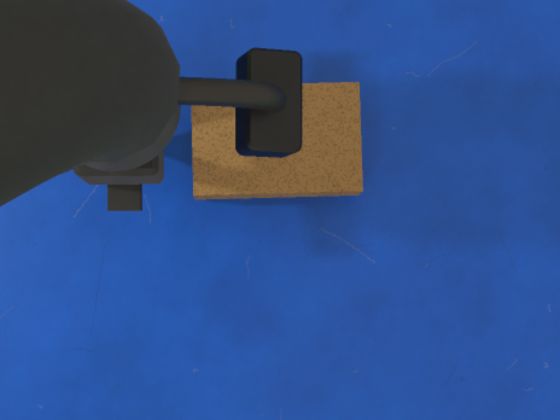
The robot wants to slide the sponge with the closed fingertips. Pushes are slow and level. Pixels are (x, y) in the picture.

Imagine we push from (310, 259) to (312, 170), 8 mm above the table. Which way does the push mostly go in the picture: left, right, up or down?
up

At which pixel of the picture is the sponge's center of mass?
(275, 141)

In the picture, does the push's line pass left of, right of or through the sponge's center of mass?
Right of it

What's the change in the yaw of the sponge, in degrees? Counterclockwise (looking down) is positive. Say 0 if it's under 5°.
15
